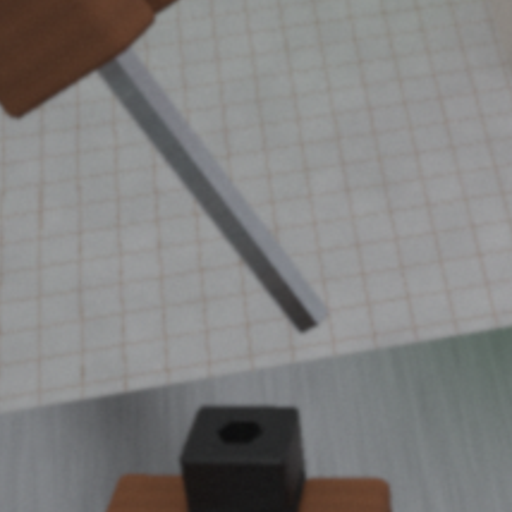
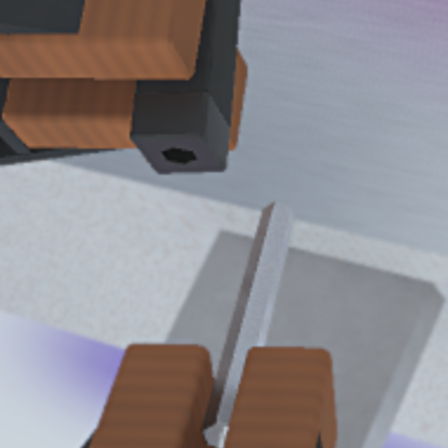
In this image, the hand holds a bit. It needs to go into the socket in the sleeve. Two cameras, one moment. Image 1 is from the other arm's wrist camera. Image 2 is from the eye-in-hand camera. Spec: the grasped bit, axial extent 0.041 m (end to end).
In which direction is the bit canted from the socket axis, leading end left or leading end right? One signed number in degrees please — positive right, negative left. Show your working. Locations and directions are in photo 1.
Leading end at [313, 322]
30 mm back along its center line: [126, 76]
If it were straight, that would be at [286, 36]
The difference has a component of 166.1 px left
At about 11.11 px/mm, that's 166.1 / 11.11 = 15.0 mm
Its tail end leans asin(15.0 / 30) = 30° that way, so its leading end points right
Answer: 30

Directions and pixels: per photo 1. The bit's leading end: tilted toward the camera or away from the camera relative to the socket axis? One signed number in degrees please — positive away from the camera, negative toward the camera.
-10

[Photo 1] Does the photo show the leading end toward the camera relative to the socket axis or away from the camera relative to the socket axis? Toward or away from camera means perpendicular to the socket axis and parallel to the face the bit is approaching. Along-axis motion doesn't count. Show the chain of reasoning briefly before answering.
Photo 1: leading end at [313, 322], socket at [240, 430]
Photo 2: leading end at [278, 213], socket at [179, 156]
Let g be the gap along the axis, d the offset away from photo 1's camera, and s the offset to the right in photo 1
s ≈ 8.6 mm
In photo 1 it looks 10.2 mm out along the axis: 0.83 g + 0.56 d - 0.02 s = 10.2
In photo 2 it looks 5.8 mm out along the axis: 0.9 g - 0.24 d + 0.36 s = 5.8
Solving: g = 5.7 mm, d = 10.1 mm
Answer: away
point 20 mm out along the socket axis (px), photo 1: [214, 249]
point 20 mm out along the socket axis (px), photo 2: [164, 303]
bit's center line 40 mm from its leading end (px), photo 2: [222, 429]
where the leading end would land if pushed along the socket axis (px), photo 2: [281, 174]
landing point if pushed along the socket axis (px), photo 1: [318, 368]
